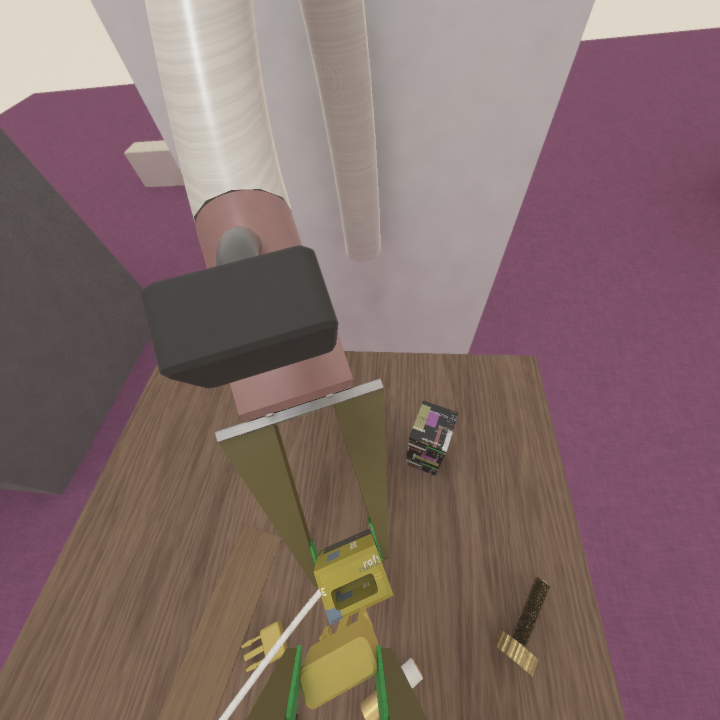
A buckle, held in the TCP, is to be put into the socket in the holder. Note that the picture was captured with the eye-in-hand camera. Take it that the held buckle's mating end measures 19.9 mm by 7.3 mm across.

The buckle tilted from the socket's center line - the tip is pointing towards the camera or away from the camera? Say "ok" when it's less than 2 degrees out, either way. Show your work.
Tip at [348, 626]
30 mm back along its center line: [338, 667]
If it were straight, that would be at [350, 675]
The difference has a component of 8.6 px towards the camera
At about 3.94 px/mm, that's 8.6 / 3.94 = 2.2 mm
Its rear end leans asin(2.2 / 30) = 4° that way, so its tip points away from the camera
Final answer: Away
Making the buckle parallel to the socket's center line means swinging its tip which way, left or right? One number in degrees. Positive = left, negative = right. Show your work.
Tip at [348, 626]
30 mm back along its center line: [338, 667]
If it were straight, that would be at [350, 675]
The difference has a component of 11.4 px left
At about 3.23 px/mm, that's 11.4 / 3.23 = 3.5 mm
Its rear end leans asin(3.5 / 30) = 7° that way, so its tip points right
Final answer: +7
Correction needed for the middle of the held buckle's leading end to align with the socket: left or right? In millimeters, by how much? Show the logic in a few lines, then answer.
Tip at [348, 626], socket at [354, 591]
Gap along the axis ≈ 19.6 mm
Pushed straight in, it lands at [348, 605]
Its miss has a component of 7.4 px left
Scale that way ≈ 2.16 px/mm
Offset = 7.4 / 2.16 = 3.4 mm
Final answer: Right, 3.4 mm
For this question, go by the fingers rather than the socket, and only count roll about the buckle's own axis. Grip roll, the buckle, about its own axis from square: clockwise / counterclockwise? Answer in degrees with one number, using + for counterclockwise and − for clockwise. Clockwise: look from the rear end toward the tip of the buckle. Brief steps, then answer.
Across its tip, its midline runs from [328, 637] to [368, 615]
Square in the fingers, that would run from [326, 625] to [371, 627]
So it's rolled about 26° counterclockwise
Final answer: +26
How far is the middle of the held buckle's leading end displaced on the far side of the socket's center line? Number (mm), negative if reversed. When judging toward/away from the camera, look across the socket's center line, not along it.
+5.0
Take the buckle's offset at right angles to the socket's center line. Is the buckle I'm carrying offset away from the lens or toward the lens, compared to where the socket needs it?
It's offset away from the lens.
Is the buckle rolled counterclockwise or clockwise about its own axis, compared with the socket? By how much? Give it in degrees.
Counterclockwise, 5 degrees
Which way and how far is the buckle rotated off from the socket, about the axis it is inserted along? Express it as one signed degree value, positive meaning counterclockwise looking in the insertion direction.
+5°
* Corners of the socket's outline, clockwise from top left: [329, 591], [372, 572], [379, 592], [336, 611]
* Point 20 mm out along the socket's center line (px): [356, 611]
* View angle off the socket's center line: 19 degrees
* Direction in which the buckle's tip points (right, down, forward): [0.09, 0.34, 0.94]
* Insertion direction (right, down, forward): [-0.03, 0.28, 0.96]
